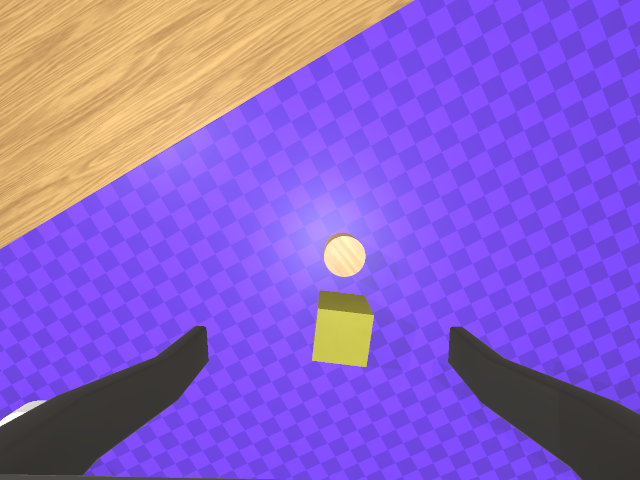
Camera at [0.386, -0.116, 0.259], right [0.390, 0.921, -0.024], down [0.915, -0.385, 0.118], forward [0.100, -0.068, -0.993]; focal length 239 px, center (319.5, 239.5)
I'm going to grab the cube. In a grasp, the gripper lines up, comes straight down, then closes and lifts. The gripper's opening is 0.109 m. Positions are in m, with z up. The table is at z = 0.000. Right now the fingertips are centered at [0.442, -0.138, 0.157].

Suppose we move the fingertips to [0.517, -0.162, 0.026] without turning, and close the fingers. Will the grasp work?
Yes.
